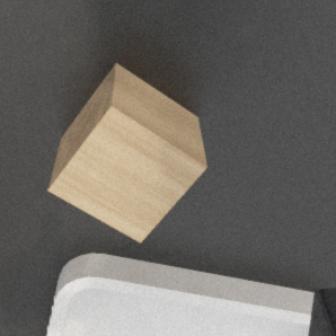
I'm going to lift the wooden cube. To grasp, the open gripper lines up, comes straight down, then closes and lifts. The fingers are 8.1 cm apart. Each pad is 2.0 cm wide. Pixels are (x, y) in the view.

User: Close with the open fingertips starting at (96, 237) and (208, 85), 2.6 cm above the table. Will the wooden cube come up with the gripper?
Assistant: Yes
